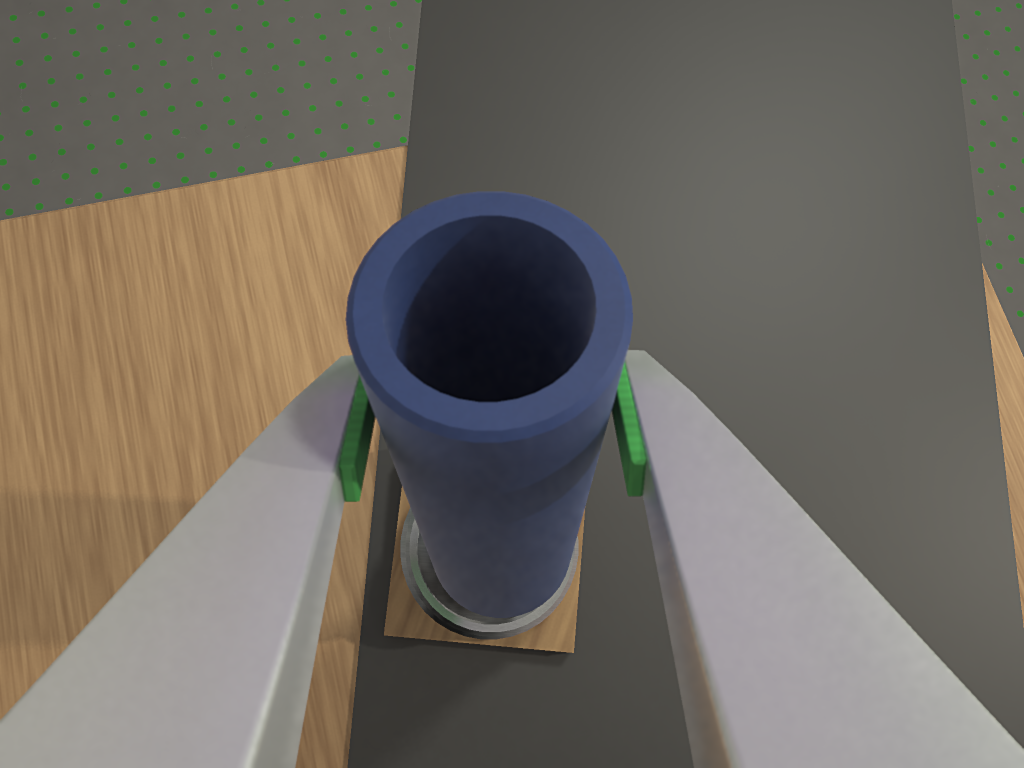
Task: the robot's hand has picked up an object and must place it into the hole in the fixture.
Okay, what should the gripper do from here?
Swing the object's rear end 5° right and 13° toward the bottom of the picture, pivoting on its leading end. Then slide it straight in.
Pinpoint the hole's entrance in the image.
(492, 546)
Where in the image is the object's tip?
(501, 546)
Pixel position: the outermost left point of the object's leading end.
(431, 547)
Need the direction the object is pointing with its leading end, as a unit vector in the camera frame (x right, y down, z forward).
[0.00, 0.41, 0.91]
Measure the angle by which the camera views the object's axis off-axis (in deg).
14°
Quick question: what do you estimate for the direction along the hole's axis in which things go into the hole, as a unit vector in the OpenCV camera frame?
[-0.08, 0.20, 0.98]
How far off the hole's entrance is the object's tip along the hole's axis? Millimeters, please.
Can't tell exactly from nearly end-on: probably 8 to 34 mm. A side view would settle it.
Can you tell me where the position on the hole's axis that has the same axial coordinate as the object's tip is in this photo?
(495, 546)
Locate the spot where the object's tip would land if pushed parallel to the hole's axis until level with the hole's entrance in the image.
(498, 547)
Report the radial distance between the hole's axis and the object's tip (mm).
1.7 mm
